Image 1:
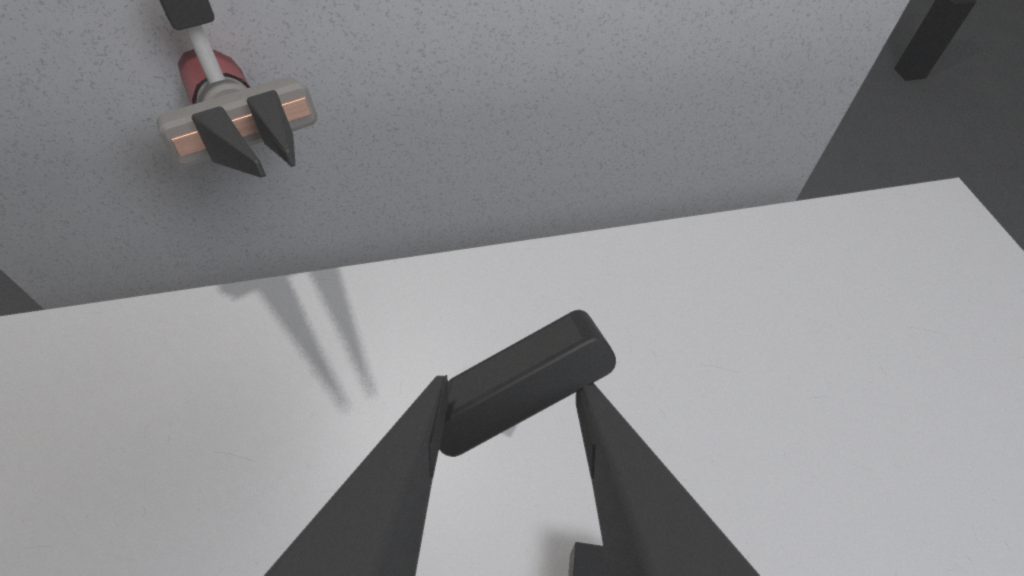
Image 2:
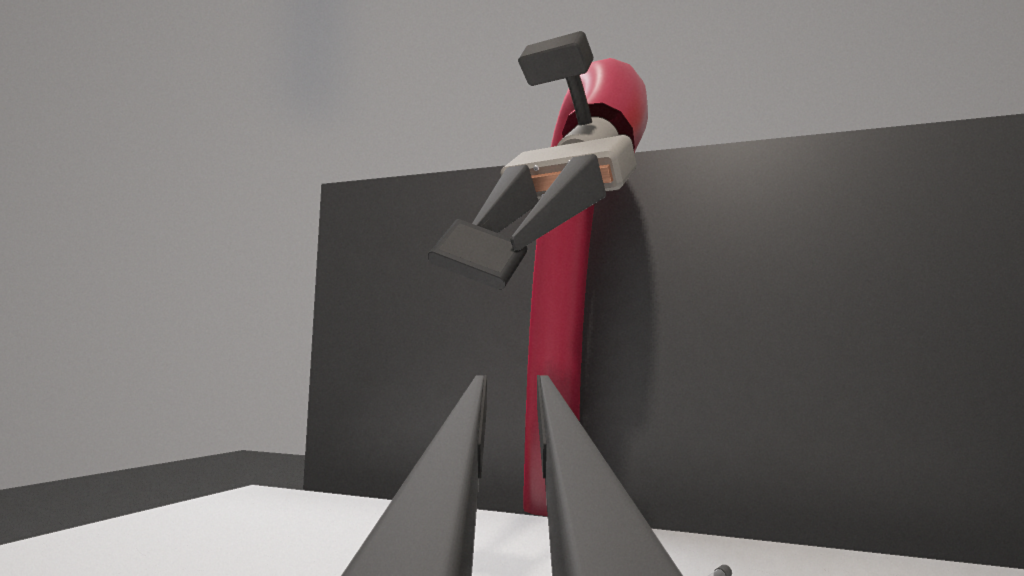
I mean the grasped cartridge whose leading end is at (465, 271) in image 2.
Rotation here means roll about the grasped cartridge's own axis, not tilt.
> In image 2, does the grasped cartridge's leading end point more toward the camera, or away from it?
toward
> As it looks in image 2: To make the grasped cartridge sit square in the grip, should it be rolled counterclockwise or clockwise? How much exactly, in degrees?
counterclockwise, 30°
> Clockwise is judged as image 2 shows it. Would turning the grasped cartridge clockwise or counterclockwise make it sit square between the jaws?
counterclockwise
